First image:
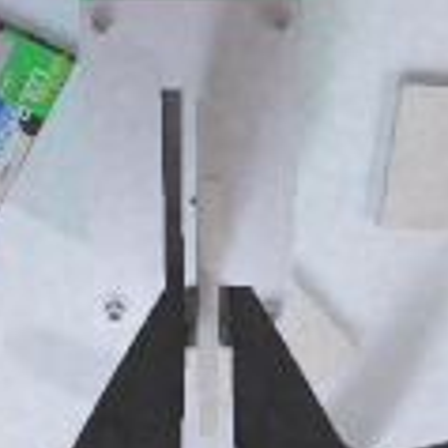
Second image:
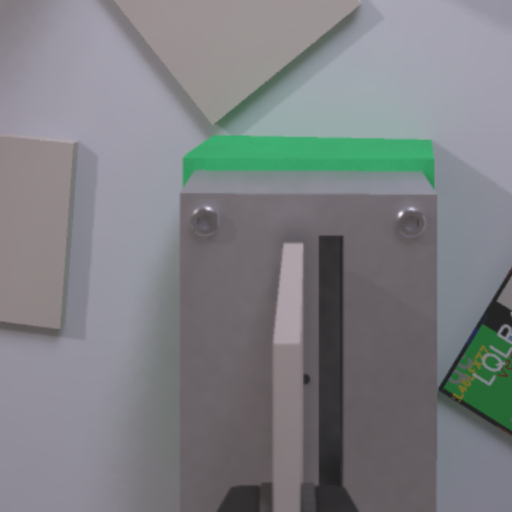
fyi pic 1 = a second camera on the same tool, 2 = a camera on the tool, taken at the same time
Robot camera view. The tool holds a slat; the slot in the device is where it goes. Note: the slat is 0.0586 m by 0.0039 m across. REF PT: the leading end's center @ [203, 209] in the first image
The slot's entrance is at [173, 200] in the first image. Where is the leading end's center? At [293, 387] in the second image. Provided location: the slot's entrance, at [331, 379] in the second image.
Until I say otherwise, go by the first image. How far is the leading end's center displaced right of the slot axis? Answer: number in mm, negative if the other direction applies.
7.8

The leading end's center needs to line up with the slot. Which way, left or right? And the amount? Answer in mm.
Left, 7.8 mm
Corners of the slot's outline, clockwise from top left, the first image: [160, 87], [181, 87], [184, 302], [165, 302]
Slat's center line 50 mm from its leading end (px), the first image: [208, 312]
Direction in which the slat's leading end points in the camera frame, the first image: [-0.02, -0.32, 0.95]
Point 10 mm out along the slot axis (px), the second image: [332, 400]
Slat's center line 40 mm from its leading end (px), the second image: [288, 496]
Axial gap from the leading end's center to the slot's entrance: 5.0 mm
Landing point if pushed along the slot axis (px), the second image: [293, 376]
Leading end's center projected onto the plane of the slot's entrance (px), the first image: [203, 201]
